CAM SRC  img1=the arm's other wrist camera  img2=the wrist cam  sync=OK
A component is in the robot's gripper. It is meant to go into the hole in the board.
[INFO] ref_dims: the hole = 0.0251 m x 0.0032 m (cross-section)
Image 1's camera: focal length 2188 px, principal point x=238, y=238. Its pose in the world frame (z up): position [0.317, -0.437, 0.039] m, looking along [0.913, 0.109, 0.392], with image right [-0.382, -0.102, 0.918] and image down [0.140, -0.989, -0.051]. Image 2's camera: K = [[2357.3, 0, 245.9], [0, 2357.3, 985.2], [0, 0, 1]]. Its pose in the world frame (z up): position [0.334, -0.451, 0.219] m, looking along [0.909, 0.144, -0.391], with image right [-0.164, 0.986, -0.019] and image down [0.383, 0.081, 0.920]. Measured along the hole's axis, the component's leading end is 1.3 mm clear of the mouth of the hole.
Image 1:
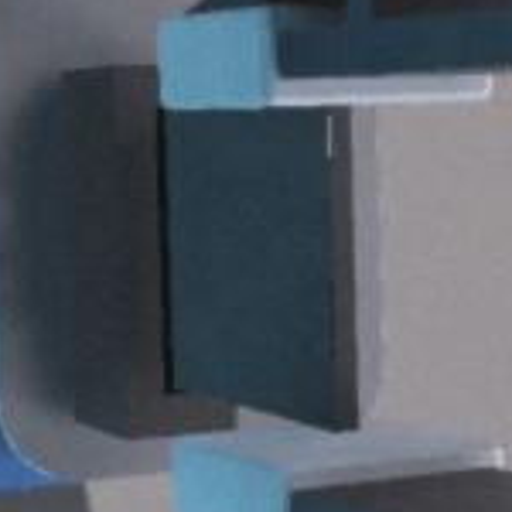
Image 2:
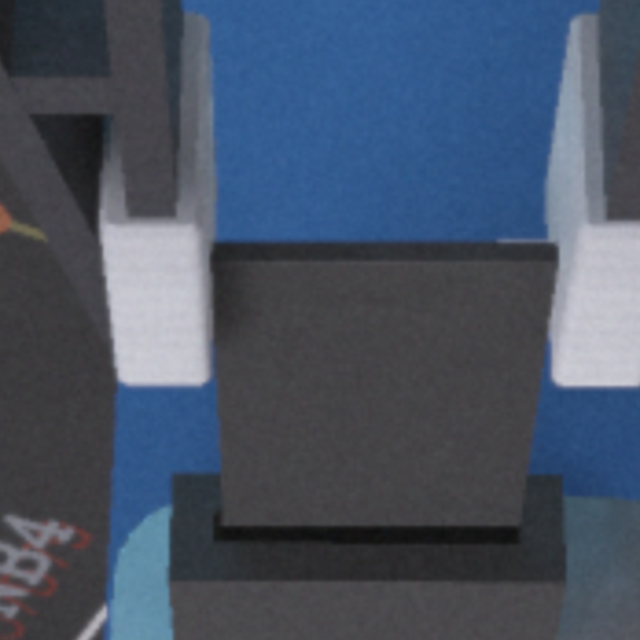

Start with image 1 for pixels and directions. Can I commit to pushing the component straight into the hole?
Yes. It's lined up and straight, so guide it straight in.
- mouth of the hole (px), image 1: x=176, y=250
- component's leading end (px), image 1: x=180, y=248
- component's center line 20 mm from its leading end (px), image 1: x=275, y=260
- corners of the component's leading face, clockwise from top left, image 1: x=164, y=109, x=187, y=108, x=196, y=385, x=173, y=387
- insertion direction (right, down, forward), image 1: [-0.39, -0.04, 0.92]
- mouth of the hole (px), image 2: x=366, y=527
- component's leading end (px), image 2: x=371, y=516
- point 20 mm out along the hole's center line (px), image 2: x=374, y=373
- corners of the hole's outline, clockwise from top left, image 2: x=214, y=509, x=519, y=511, x=520, y=544, x=213, y=542
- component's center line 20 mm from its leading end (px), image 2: x=378, y=361
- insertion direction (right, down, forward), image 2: [0.02, 0.39, 0.92]
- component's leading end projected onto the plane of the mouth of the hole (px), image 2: x=370, y=525
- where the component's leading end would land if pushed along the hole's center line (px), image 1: x=174, y=247
